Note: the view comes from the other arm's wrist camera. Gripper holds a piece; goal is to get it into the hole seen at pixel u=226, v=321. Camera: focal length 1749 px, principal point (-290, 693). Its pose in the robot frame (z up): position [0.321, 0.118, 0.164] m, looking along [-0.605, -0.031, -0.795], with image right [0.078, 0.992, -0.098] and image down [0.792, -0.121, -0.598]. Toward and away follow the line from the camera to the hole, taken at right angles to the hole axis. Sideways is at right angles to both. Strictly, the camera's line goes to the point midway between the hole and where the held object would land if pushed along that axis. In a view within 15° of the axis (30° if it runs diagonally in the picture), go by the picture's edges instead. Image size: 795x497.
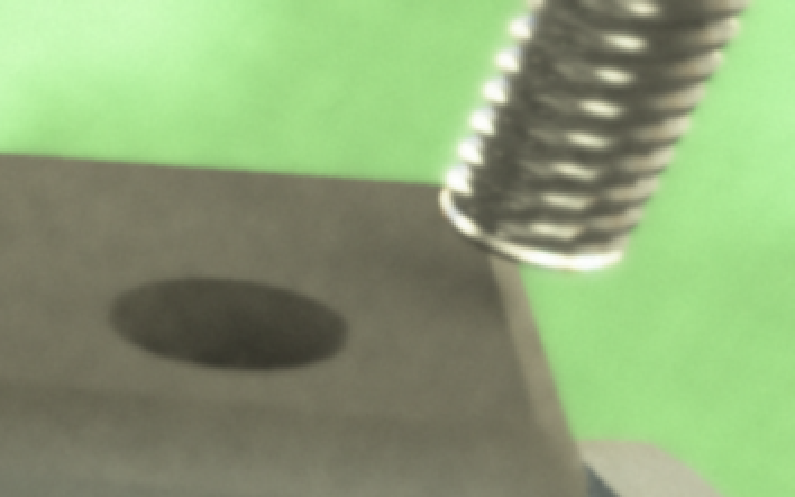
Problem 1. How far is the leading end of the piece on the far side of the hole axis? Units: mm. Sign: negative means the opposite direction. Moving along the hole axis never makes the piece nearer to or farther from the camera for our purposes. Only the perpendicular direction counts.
5.9
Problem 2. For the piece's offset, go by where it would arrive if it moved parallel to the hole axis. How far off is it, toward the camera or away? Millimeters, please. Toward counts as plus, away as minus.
-5.9 mm
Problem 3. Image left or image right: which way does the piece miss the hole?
Image right
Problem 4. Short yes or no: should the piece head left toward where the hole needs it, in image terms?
Yes
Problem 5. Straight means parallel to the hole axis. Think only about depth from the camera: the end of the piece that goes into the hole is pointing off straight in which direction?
Away from the camera
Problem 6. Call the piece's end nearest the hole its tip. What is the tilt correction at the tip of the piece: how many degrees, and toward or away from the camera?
6° toward the camera
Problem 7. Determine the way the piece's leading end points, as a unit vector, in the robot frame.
[0.16, -0.22, -0.96]
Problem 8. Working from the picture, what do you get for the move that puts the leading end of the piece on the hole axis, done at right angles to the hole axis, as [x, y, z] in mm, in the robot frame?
[1.5, -9.9, 1.7]
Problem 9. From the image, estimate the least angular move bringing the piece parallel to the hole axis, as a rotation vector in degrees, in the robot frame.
[6, -9, 3]
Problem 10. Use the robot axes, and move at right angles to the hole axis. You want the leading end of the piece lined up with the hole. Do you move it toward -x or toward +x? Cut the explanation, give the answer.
+x
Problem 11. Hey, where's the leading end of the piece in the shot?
(528, 229)
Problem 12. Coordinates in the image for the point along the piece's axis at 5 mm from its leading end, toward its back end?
(599, 77)
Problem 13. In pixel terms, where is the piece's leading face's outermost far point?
(533, 192)
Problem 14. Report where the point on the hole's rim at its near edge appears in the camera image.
(209, 367)
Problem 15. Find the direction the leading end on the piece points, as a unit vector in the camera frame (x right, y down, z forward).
[-0.11, 0.73, 0.68]
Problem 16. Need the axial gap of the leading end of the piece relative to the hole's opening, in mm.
2.1 mm
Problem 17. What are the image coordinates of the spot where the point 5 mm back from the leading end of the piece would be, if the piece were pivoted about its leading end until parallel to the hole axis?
(571, 68)
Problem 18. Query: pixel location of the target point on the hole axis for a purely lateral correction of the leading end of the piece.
(237, 258)
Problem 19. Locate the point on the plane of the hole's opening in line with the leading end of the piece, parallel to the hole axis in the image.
(512, 291)
